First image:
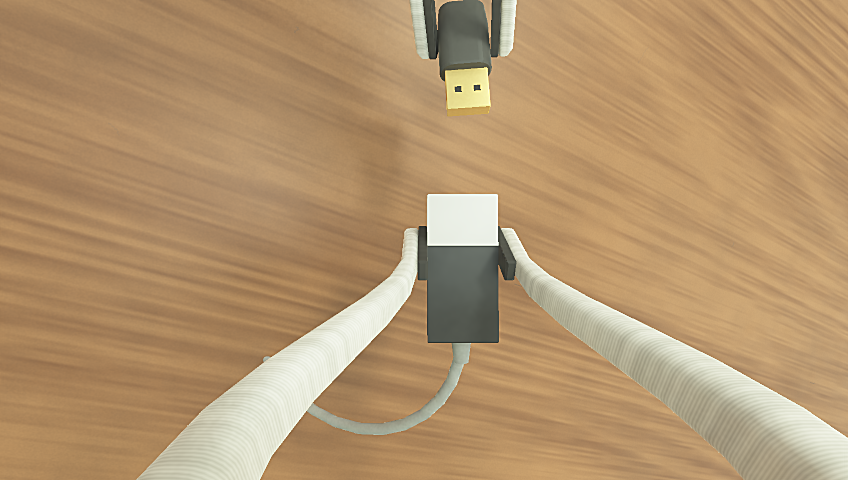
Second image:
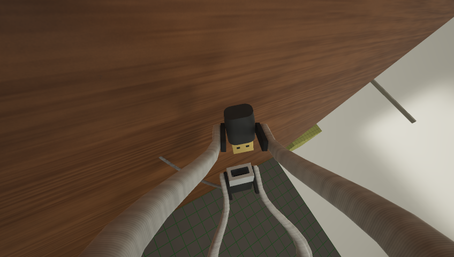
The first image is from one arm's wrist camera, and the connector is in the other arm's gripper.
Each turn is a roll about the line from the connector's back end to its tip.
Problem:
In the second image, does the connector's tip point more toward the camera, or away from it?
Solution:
away

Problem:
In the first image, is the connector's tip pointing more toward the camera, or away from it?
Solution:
toward
